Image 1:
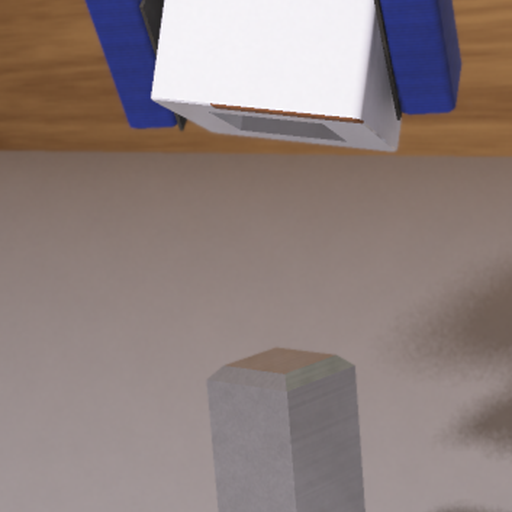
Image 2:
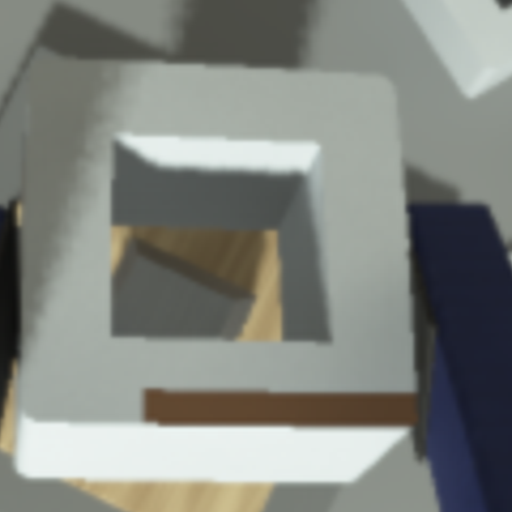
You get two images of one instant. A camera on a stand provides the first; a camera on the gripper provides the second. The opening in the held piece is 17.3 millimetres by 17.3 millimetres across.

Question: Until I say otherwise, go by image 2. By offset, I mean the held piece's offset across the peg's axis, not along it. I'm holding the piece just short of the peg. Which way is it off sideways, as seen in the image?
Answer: Right.
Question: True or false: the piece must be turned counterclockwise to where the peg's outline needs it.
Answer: False
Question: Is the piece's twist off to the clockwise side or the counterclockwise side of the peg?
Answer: counterclockwise
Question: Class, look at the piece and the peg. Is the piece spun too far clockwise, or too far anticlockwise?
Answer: anticlockwise
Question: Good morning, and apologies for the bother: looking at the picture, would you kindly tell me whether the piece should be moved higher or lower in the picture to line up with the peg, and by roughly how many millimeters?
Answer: Higher, by 2 mm
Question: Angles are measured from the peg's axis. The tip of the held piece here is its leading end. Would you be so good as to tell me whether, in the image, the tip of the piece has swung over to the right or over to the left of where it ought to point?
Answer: It has swung 8° over to the left.
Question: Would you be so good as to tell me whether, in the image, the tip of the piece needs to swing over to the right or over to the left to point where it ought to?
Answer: It needs to swing 8° over to the right.
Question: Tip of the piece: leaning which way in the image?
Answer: Left
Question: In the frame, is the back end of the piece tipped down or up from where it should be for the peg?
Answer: up
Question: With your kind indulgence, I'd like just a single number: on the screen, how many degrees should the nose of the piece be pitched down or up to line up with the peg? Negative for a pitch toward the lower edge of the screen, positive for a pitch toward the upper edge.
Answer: +15°
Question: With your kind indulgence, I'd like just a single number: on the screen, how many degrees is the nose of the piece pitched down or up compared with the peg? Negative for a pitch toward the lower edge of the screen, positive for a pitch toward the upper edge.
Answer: -15°
